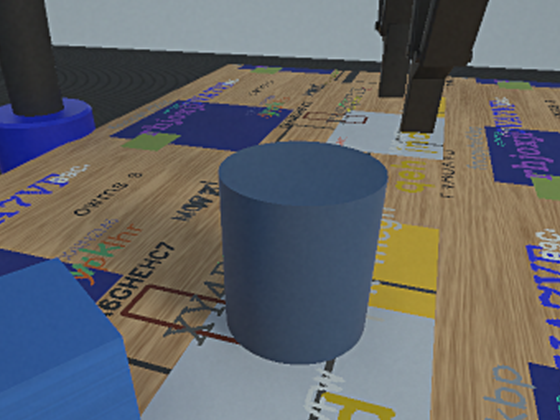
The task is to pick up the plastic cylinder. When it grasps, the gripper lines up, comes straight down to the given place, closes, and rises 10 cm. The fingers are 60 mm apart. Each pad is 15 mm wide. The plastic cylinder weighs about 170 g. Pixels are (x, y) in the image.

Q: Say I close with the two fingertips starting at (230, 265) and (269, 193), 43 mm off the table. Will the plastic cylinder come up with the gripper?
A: Yes.
